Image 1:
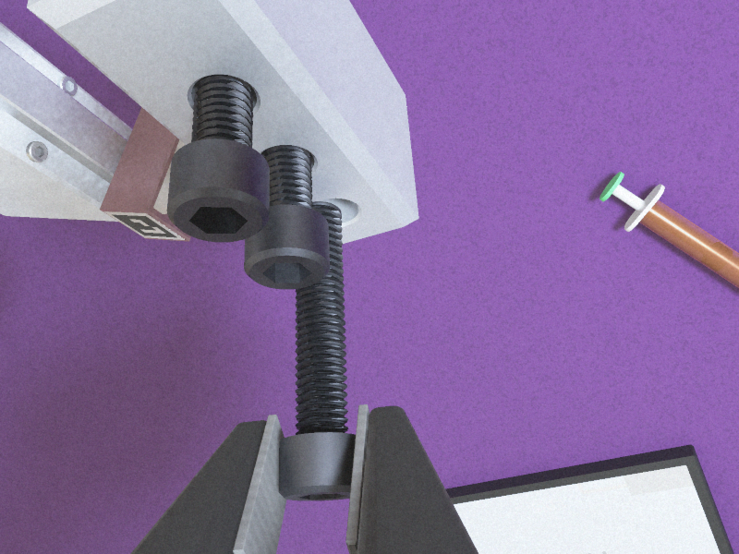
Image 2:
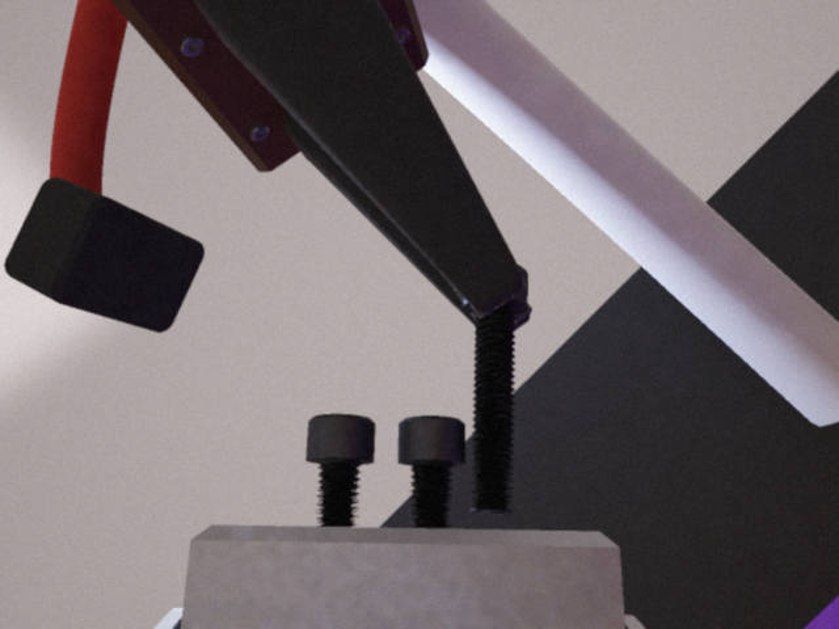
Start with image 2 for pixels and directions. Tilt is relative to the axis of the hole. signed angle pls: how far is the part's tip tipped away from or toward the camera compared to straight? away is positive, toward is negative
+1.6°

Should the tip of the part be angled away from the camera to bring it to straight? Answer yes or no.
no

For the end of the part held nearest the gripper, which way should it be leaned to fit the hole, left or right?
left

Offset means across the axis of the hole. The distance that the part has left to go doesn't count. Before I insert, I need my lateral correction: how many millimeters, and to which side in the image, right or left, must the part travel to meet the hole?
5.8 mm, right

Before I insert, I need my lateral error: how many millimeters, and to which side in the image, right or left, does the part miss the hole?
5.8 mm, left

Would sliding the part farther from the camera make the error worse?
No

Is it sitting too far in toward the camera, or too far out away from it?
Too far in toward the camera
